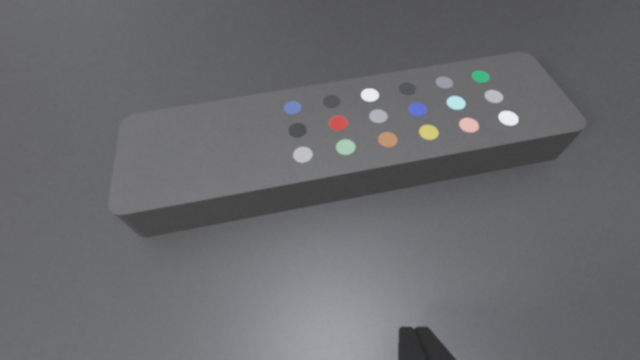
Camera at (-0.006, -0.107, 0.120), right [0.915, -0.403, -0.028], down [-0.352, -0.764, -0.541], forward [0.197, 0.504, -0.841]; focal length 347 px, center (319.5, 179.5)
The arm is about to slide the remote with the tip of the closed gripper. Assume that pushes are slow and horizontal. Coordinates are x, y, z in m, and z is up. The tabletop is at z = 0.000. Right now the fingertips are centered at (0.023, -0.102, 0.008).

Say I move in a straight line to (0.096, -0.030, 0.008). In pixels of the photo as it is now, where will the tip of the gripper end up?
(468, 103)

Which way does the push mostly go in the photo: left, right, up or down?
up

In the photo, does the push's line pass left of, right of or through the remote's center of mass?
Right of it

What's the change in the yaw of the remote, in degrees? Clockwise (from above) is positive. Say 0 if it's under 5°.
-19
